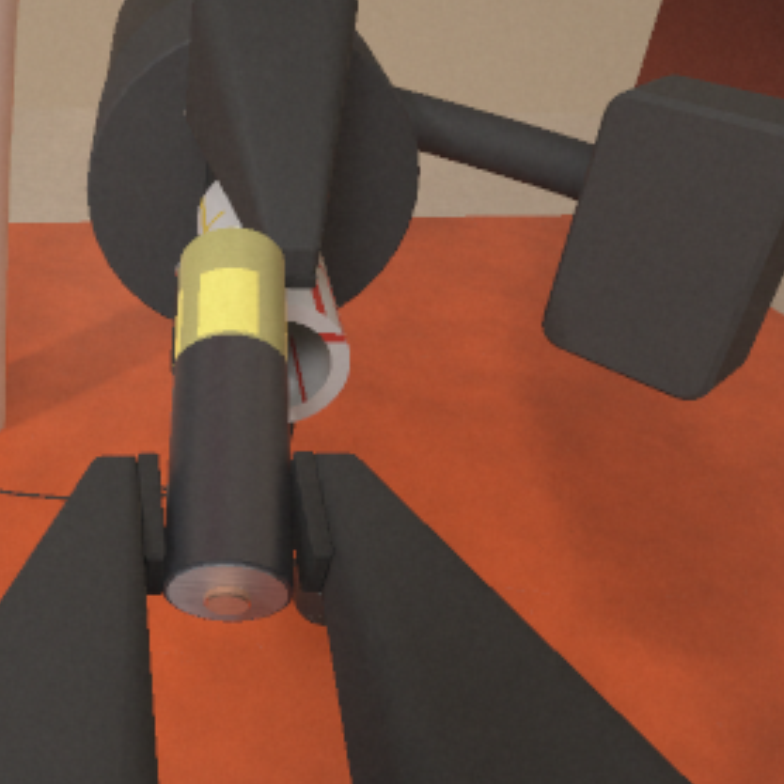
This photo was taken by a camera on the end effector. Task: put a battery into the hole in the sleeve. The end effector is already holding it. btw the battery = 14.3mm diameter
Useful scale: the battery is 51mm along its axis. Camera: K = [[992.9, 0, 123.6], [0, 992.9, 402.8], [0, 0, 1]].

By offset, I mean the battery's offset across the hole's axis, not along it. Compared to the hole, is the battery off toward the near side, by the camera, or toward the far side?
Toward the near side, 19 mm.
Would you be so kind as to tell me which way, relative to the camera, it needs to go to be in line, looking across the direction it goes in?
Away from the camera
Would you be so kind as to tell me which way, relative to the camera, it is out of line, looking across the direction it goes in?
Toward the camera
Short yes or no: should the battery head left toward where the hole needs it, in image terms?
No
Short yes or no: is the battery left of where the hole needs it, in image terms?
Yes
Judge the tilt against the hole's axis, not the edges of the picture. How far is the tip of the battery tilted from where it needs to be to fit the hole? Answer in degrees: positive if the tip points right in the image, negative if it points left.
+6°
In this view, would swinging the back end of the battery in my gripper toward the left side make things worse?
Yes
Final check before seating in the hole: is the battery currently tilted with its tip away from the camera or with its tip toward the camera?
It is tilted with its tip 17° toward the camera.
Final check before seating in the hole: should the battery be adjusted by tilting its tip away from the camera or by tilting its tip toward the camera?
It should be adjusted by tilting its tip 17° away from the camera.
